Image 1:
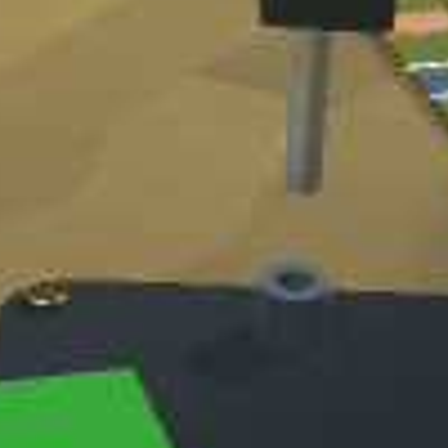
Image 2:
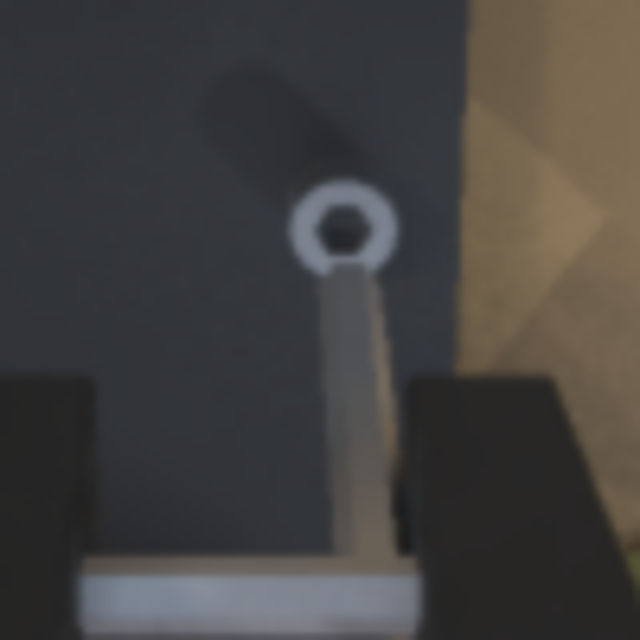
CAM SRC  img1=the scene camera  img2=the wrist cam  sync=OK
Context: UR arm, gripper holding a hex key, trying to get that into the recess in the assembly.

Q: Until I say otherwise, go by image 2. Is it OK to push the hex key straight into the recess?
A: Yes. It's lined up and straight, so push it straight in.
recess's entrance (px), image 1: [294, 280]
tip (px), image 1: [301, 187]
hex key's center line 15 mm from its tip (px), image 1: [310, 57]
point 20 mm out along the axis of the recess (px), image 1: [307, 112]
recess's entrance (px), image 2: [343, 231]
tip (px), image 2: [348, 285]
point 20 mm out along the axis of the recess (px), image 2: [352, 332]
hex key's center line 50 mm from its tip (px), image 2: [378, 613]
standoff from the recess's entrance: 11.3 mm
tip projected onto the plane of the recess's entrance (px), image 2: [343, 230]
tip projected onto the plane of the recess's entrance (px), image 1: [294, 280]
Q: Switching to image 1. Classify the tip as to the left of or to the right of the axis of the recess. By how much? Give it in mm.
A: 0.0 mm
